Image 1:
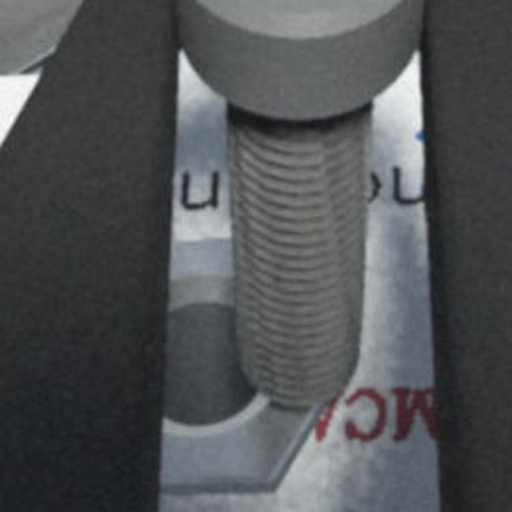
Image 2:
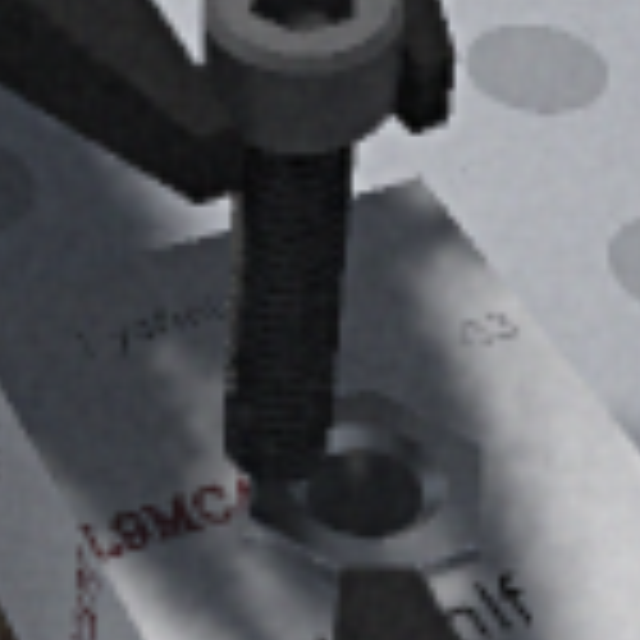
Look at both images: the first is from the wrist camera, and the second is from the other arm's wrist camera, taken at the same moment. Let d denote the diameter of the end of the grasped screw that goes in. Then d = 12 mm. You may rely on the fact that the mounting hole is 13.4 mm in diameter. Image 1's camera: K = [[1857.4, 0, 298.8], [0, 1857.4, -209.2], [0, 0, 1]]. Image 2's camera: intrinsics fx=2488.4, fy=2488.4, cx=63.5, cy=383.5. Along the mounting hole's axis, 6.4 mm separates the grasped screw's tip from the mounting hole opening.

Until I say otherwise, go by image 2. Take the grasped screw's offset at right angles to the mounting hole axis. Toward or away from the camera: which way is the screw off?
Toward the camera
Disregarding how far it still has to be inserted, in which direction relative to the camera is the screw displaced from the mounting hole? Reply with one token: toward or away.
toward
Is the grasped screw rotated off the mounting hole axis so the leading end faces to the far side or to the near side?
Far side
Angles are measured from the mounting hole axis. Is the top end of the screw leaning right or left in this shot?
Left.
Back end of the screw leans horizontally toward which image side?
Left
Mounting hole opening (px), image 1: (200, 353)
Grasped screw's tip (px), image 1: (299, 351)
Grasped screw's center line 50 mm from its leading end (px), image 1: (299, 31)
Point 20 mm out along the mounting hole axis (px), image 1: (178, 249)
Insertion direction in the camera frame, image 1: [0.06, 0.69, 0.72]
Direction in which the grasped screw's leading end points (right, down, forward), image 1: [0.00, 0.70, 0.71]
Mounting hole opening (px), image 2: (366, 480)
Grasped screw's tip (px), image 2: (276, 446)
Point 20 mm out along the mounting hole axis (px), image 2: (388, 354)
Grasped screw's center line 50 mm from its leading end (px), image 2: (297, 102)
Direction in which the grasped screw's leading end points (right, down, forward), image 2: [0.02, 0.67, 0.74]
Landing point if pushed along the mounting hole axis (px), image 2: (270, 485)
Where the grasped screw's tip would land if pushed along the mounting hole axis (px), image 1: (303, 382)
